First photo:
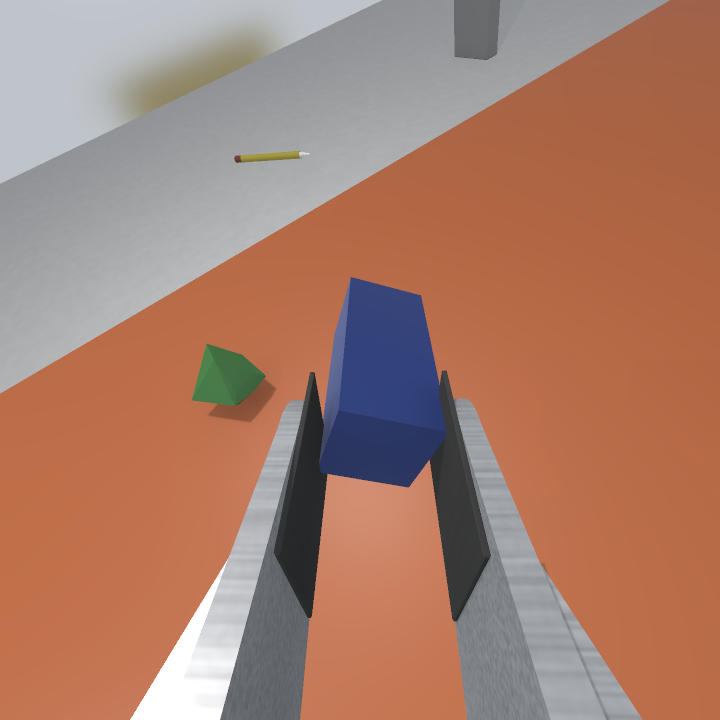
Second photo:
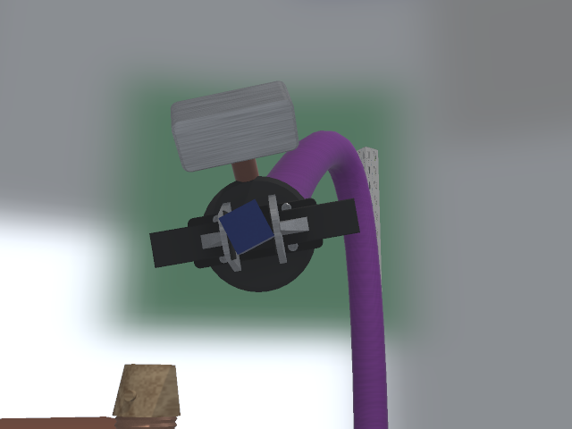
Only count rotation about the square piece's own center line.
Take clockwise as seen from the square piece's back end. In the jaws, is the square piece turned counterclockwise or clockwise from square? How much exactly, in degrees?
clockwise, 18°
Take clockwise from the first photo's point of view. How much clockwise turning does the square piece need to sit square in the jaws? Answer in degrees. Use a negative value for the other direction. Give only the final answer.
-18
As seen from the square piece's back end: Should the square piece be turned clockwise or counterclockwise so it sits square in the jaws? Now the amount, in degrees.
counterclockwise, 18°
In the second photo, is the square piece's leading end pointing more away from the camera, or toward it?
toward
